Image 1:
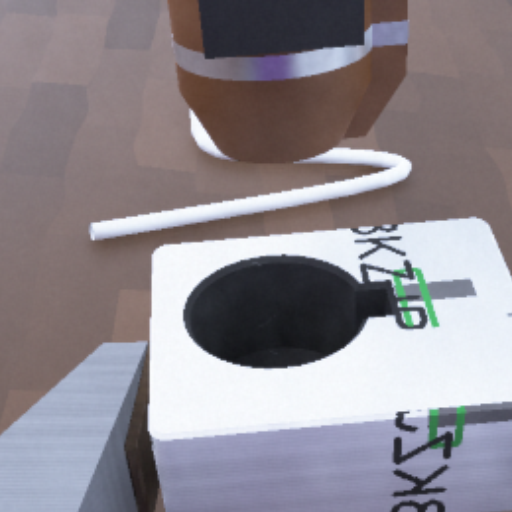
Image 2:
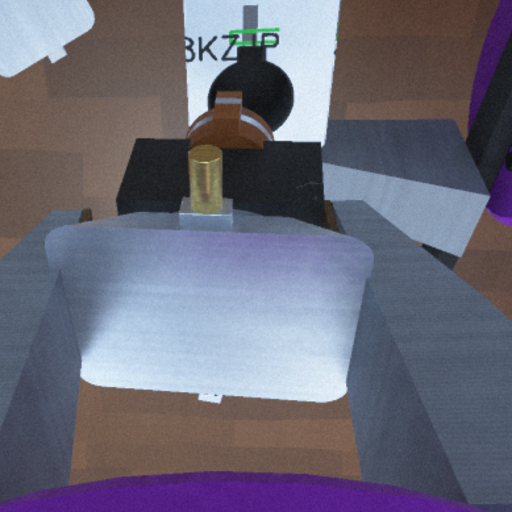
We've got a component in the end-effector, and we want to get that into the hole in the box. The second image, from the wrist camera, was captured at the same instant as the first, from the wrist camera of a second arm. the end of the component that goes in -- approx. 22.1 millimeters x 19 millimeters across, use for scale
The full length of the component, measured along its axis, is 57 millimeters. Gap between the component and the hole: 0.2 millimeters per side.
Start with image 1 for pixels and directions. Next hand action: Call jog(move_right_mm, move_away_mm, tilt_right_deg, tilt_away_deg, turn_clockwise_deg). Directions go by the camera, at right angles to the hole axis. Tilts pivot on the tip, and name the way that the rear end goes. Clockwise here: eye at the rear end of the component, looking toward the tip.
jog(-1.4, -5.4, 1, -7, 0)

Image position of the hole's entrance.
(275, 307)

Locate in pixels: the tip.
(279, 138)

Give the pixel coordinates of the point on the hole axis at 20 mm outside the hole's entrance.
(264, 139)

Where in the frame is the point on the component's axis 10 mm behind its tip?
(272, 35)

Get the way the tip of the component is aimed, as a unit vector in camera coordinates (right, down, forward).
[0.07, 0.78, 0.63]

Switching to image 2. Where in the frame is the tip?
(231, 132)

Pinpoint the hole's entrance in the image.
(250, 101)

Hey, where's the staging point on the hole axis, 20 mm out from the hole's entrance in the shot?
(257, 145)

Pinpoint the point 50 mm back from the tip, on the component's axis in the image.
(210, 292)

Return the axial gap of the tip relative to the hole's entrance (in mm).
17.3 mm

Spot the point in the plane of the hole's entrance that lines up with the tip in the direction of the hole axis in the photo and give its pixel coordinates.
(228, 95)

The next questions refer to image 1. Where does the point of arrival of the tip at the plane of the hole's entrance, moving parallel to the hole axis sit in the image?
(286, 278)

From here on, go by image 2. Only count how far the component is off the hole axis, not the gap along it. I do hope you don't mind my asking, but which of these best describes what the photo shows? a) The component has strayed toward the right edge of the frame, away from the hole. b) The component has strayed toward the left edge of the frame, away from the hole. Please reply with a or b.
b

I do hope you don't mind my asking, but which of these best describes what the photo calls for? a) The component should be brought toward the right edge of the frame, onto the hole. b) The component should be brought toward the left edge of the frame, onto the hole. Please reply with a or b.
a
